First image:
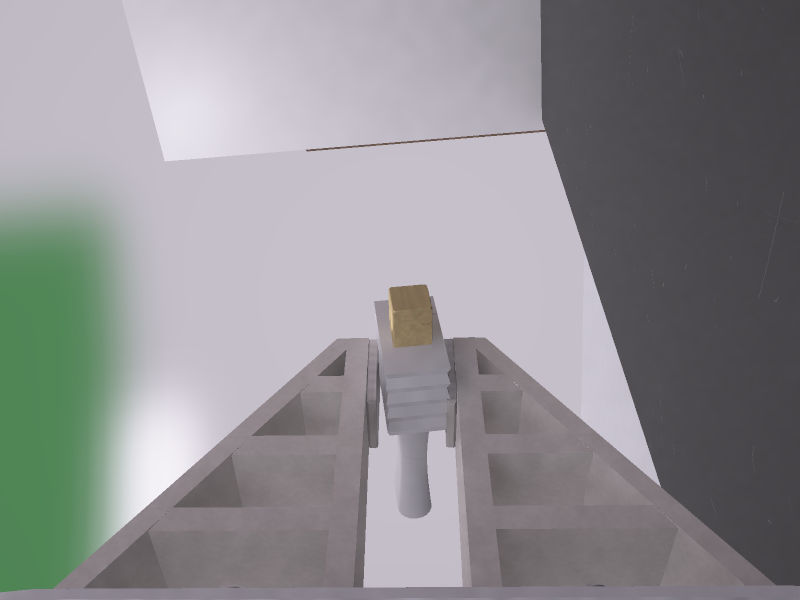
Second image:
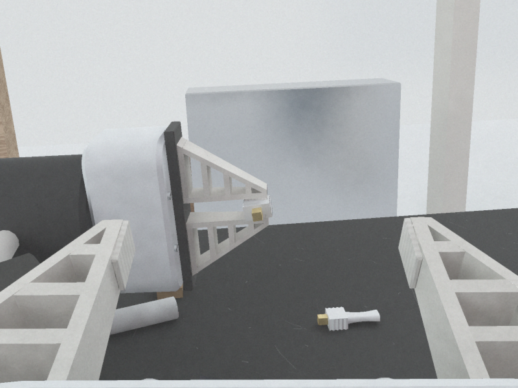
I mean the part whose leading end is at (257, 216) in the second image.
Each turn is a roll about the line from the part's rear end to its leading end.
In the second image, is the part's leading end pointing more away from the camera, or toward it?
Toward
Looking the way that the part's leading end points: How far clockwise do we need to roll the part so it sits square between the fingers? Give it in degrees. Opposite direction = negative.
-7
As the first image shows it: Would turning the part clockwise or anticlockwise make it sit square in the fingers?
Clockwise
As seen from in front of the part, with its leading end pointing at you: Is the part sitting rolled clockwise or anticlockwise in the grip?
Anticlockwise
